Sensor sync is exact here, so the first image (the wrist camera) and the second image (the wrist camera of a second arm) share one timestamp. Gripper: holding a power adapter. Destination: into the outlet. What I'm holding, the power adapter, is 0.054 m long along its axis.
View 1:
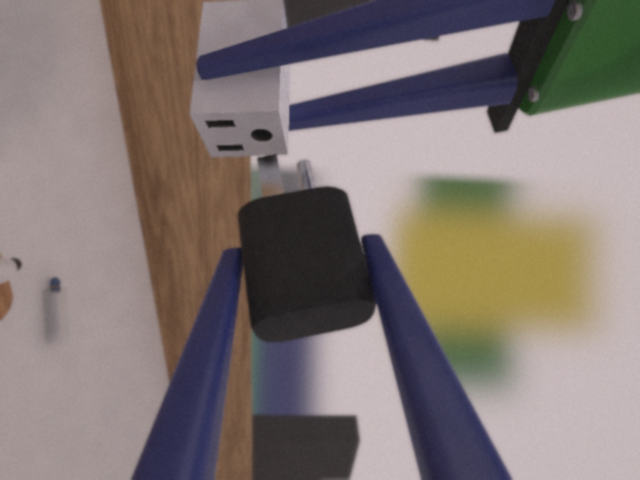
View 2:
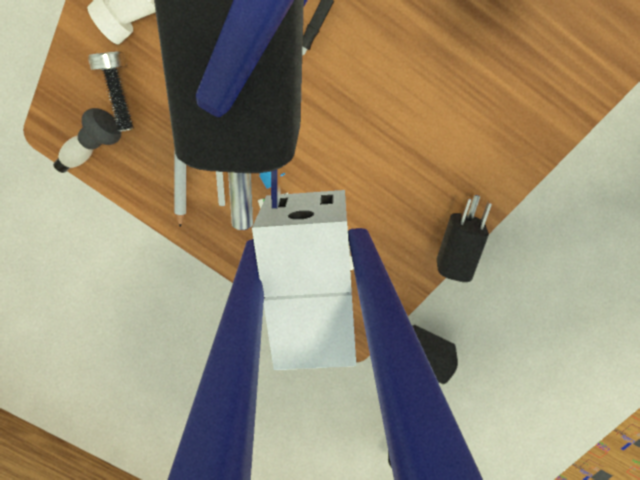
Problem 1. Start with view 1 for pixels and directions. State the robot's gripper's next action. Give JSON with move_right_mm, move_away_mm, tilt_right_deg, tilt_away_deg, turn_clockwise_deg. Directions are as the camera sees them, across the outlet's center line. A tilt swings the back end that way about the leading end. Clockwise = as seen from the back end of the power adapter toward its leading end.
{"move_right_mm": -13.8, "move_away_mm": -9.9, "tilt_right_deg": -9, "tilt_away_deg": 10, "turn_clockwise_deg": -1}
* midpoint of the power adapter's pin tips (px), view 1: [285, 166]
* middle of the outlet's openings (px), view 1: [242, 135]
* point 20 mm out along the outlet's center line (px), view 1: [238, 194]
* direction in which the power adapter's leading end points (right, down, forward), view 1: [-0.18, -0.85, 0.49]
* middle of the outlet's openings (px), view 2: [302, 207]
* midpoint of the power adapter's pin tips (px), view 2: [246, 212]
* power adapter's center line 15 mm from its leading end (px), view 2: [244, 153]
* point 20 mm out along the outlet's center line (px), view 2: [294, 130]
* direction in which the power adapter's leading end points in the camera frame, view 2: [-0.05, 0.82, 0.56]
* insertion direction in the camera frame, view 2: [0.08, 0.92, 0.39]
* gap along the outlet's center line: 3.7 mm
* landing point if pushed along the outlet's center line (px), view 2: [249, 226]
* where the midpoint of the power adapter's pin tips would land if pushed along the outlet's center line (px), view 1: [285, 156]

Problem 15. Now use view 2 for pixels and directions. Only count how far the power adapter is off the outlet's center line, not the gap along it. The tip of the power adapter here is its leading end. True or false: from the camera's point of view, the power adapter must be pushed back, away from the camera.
True
